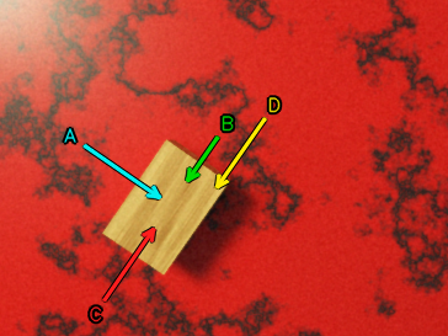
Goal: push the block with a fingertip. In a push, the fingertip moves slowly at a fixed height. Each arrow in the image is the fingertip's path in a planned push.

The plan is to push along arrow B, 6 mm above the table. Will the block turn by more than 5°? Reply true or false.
false
